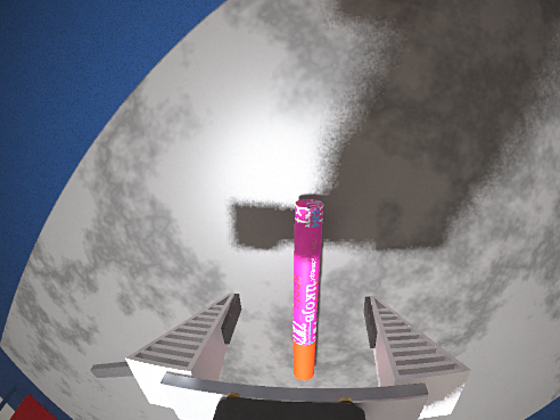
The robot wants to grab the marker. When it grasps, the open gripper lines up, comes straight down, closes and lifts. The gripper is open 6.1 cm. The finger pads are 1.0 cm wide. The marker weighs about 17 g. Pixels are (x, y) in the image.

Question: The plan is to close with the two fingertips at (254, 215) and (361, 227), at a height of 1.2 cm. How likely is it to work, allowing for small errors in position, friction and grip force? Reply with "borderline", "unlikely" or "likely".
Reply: borderline
